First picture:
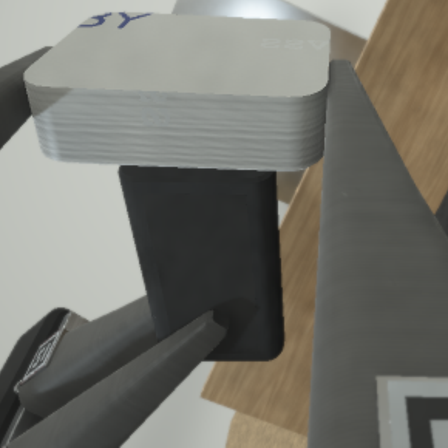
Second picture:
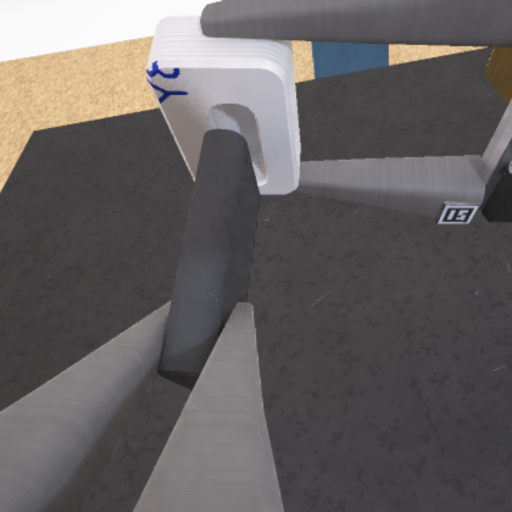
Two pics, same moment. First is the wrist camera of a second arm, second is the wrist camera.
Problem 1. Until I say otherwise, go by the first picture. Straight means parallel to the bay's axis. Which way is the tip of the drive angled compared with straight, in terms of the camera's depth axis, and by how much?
Toward the camera, 2°
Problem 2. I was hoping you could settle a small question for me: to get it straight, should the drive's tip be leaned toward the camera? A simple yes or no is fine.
No
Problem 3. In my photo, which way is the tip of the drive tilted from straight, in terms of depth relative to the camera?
Toward the camera
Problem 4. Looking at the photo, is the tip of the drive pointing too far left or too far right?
It's pointing too far left.
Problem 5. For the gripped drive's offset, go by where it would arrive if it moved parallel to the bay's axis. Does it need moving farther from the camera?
No.
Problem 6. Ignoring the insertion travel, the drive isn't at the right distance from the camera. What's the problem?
It's too far from the camera.
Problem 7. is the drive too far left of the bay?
yes
